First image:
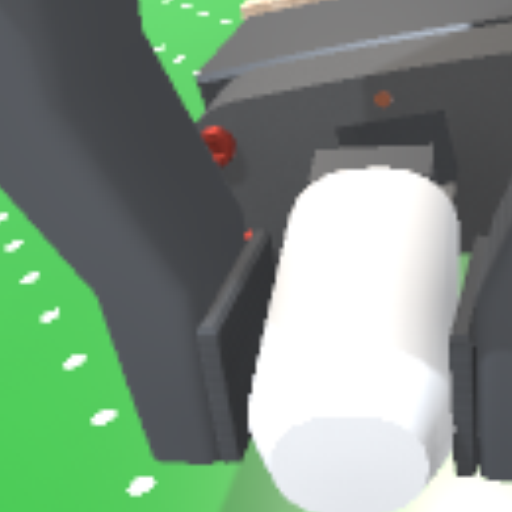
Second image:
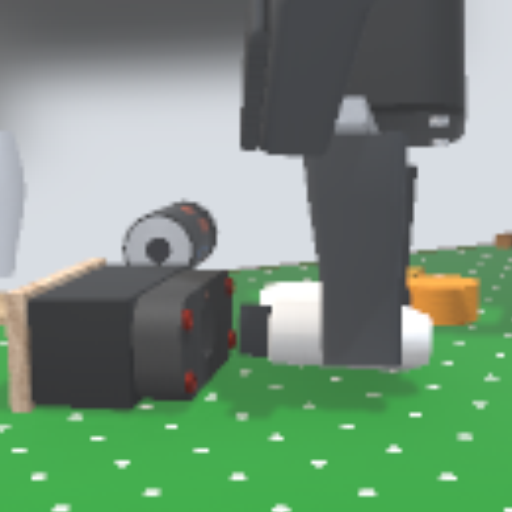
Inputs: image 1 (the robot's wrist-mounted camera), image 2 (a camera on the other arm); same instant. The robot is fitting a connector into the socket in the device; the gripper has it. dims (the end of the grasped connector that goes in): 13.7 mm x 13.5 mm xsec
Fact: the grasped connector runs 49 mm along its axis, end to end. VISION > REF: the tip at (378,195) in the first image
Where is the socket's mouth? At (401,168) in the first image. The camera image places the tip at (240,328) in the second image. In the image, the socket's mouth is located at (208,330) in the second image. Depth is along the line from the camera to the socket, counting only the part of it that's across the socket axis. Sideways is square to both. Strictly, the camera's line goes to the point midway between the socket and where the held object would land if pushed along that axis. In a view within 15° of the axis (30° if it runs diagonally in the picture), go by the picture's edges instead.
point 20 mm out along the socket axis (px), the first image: (370,243)
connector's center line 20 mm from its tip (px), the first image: (367,286)
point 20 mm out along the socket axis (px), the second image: (281,332)
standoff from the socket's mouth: 9 mm
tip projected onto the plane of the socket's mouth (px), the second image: (207,328)
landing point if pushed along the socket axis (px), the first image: (392,163)

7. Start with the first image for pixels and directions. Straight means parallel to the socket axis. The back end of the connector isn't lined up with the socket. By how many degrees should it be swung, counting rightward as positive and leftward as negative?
-8°

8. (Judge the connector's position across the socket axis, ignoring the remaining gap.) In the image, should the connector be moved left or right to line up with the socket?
Right

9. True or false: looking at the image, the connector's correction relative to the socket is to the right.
True

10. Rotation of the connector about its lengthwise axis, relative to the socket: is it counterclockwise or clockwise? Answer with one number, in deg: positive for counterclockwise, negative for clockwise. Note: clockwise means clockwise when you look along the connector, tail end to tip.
-11

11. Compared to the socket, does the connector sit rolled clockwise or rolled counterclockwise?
clockwise

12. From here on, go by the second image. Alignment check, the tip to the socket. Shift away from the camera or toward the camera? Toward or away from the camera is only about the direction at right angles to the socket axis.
away

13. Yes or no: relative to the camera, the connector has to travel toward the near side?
No
